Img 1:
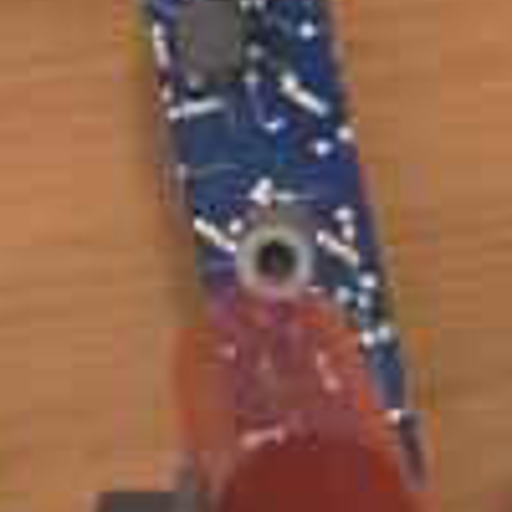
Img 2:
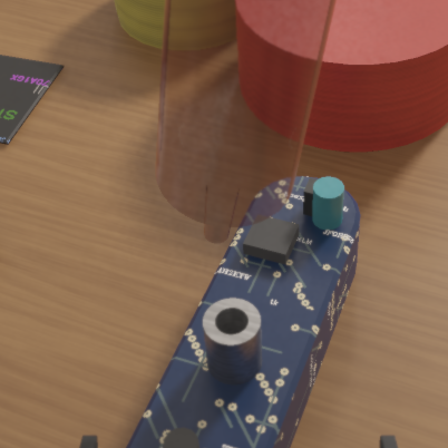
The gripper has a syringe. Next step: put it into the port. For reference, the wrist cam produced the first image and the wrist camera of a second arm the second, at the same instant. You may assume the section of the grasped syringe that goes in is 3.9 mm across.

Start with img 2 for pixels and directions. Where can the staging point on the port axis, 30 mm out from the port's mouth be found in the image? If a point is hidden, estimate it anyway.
x=220, y=162
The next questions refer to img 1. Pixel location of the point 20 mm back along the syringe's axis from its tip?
x=274, y=404
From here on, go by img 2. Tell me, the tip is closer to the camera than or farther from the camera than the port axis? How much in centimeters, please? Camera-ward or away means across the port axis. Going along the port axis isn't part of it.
0.08 cm farther
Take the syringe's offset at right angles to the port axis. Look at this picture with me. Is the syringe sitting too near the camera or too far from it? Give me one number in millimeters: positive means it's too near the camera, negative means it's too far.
-0.8 mm
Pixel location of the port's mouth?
x=231, y=321
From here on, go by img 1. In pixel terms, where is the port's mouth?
x=274, y=262
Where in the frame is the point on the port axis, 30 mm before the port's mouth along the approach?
x=256, y=373
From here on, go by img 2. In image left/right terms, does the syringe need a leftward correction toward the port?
No
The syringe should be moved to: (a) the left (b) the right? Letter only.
b
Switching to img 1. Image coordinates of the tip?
x=250, y=321
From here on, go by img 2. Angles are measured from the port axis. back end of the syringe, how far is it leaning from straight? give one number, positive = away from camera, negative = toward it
-5°
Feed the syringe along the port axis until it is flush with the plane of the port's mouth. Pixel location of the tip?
x=223, y=317
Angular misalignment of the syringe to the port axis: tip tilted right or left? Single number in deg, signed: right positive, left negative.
-8
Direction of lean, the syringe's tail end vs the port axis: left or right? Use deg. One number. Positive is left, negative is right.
-8
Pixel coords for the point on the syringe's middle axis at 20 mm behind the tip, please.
x=232, y=122
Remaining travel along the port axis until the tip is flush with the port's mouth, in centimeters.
1.71 cm
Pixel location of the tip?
x=216, y=233
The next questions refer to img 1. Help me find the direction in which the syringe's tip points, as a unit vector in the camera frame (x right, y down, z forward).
[-0.17, -0.16, 0.97]
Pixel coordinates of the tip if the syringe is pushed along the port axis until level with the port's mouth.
x=261, y=262
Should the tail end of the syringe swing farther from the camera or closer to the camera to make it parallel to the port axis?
farther
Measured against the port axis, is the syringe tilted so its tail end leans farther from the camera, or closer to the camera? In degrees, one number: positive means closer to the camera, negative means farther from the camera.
2
